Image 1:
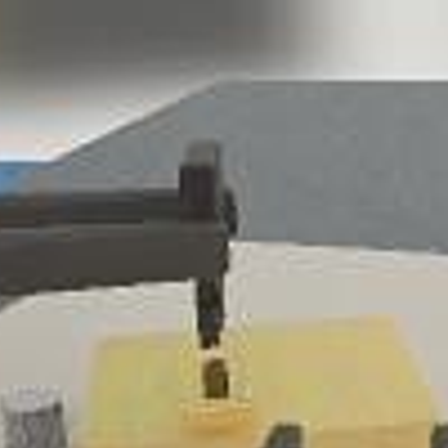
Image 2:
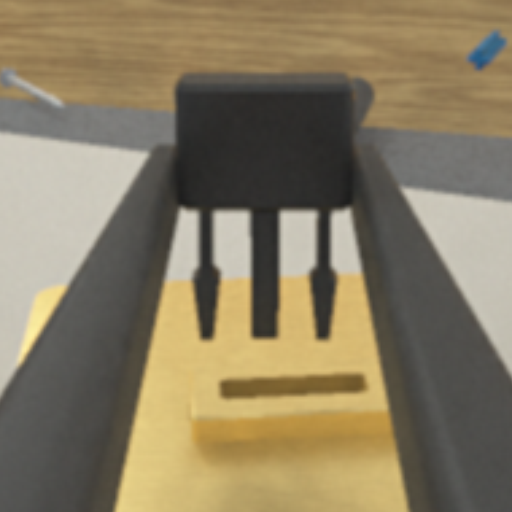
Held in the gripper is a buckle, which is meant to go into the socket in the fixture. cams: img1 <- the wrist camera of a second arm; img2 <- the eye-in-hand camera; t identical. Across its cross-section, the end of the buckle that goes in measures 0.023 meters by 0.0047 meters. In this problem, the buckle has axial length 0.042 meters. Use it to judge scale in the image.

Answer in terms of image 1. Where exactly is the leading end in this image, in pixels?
[212, 332]
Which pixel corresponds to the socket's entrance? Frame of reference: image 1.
[215, 378]
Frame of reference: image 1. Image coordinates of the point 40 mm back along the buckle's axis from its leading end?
[200, 162]
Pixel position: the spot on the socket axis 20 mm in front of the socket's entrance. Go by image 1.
[208, 295]
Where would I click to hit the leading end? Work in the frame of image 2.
[265, 333]
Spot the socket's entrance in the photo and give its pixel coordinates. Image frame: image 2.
[293, 385]
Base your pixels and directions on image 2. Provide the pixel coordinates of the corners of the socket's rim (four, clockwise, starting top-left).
[218, 379], [363, 372], [370, 392], [220, 399]
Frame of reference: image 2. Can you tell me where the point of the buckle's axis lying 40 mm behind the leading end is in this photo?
[264, 93]
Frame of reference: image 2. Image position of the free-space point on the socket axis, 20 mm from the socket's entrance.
[294, 272]
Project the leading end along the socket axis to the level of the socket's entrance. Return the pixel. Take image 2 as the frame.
[265, 386]
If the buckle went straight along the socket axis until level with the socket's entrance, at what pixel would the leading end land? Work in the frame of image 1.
[216, 370]
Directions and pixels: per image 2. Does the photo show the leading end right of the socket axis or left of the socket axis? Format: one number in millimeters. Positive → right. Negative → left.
-4.6
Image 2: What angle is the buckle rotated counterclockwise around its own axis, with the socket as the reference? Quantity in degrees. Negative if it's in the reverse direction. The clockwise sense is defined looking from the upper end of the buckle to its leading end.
-5.3
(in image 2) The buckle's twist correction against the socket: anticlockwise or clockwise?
The twist correction is anticlockwise.
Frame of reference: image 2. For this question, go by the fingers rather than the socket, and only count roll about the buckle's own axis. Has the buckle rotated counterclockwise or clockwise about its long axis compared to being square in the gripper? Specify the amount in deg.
0.0°
